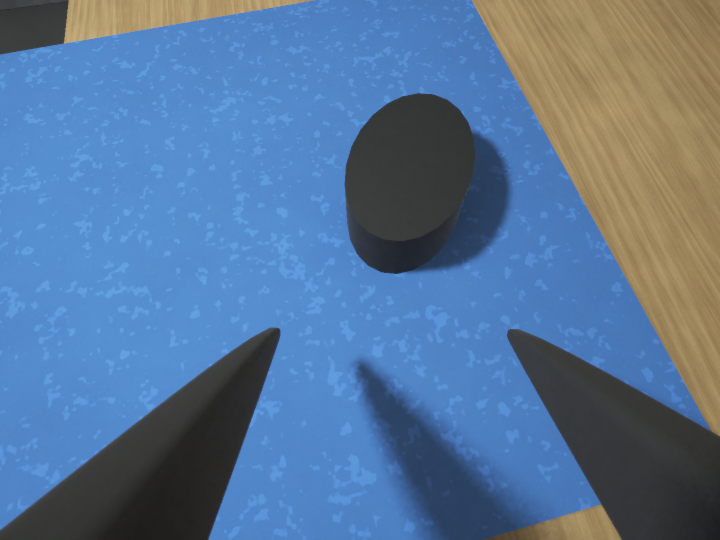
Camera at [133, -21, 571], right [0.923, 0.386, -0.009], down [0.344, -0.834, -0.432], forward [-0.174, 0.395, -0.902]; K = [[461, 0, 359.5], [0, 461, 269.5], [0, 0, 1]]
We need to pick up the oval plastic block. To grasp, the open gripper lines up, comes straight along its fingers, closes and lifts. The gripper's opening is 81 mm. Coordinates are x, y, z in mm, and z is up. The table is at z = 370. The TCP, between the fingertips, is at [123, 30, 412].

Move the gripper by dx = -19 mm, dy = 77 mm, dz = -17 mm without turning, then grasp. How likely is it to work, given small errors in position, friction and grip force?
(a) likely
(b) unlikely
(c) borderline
a

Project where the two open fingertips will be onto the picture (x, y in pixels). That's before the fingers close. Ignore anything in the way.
[325, 181] and [500, 182]

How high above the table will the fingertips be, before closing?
26 mm

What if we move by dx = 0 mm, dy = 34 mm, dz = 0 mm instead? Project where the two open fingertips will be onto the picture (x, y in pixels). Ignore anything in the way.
[320, 253] and [530, 254]

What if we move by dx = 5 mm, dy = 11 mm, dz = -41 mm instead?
[317, 343] and [499, 344]

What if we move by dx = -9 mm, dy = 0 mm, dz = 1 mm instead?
[257, 321] and [483, 323]

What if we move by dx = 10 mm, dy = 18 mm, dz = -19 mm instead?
[329, 317] and [530, 318]

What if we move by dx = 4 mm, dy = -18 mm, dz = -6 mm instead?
[269, 387] and [500, 389]

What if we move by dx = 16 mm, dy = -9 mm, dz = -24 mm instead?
[317, 386] and [525, 387]
